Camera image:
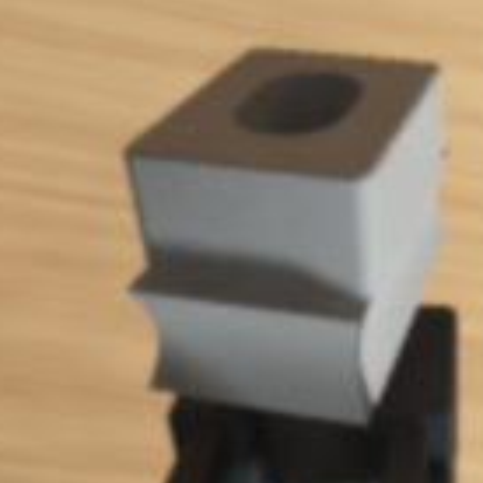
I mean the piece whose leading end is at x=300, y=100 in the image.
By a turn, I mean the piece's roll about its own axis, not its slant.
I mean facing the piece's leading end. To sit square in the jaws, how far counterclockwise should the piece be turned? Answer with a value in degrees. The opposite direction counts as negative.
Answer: +11
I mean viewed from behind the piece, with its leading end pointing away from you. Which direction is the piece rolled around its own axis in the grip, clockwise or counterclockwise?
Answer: counterclockwise
